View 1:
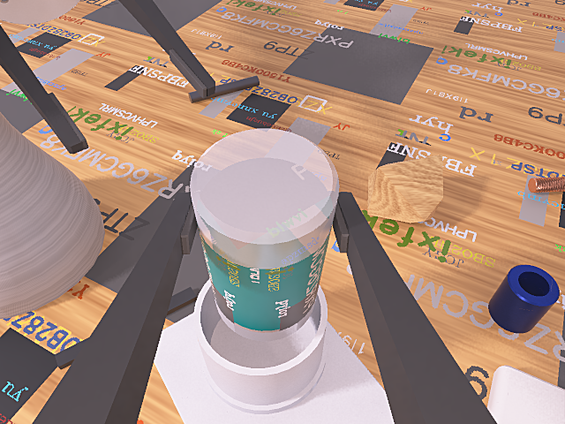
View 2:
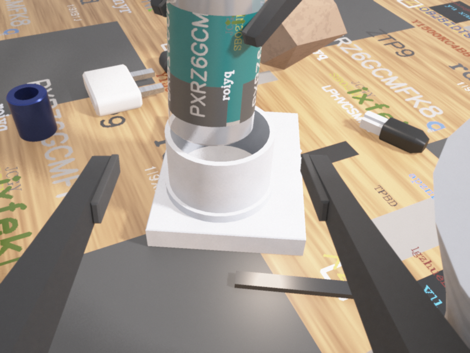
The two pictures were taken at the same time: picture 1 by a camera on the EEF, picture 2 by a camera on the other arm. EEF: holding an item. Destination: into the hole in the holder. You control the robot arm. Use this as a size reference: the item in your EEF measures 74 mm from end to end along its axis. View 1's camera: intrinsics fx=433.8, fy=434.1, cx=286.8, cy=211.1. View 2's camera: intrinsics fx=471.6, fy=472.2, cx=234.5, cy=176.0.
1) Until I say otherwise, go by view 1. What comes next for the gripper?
Tilt the item's tail end 6.9° away from the camera, pivoting on its bottom. Move the item 4.6 mm toward the camera. Then slide it straight in.
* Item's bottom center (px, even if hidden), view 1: (265, 294)
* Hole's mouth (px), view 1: (260, 309)
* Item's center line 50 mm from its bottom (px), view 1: (265, 226)
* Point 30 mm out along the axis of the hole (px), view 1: (257, 266)
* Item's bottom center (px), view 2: (210, 125)
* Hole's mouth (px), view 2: (220, 128)
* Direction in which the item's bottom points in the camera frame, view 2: [-0.07, 0.80, 0.60]
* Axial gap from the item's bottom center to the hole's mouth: 4.0 mm
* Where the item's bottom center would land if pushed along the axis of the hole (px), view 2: (210, 131)
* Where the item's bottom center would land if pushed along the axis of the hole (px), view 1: (266, 299)
